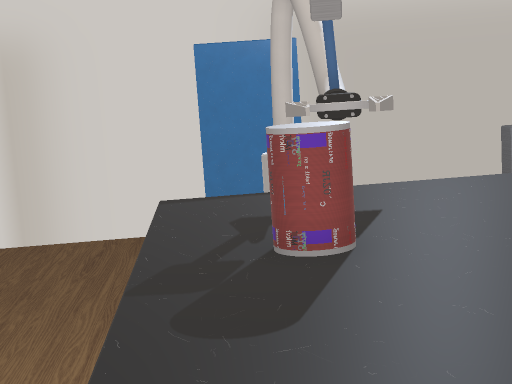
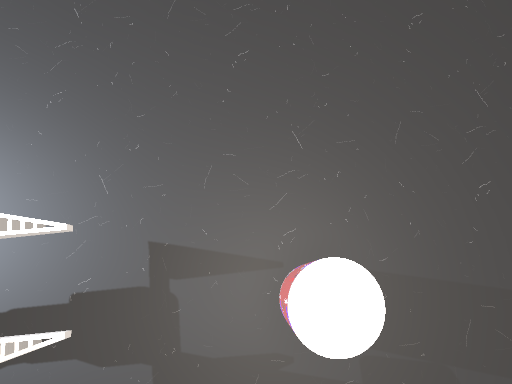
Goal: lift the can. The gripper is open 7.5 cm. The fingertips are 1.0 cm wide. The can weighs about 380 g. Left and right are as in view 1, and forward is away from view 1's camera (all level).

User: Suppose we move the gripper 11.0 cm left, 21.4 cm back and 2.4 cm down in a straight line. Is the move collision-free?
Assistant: No.
